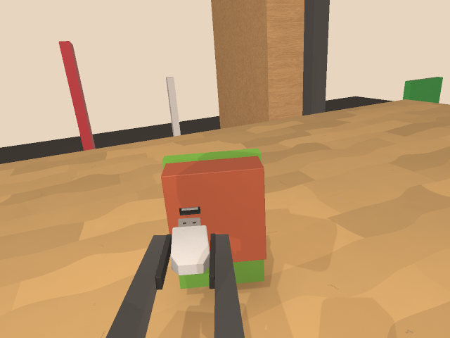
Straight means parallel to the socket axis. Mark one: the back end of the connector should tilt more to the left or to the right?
left

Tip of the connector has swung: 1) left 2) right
1

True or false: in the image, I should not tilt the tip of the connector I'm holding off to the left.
True
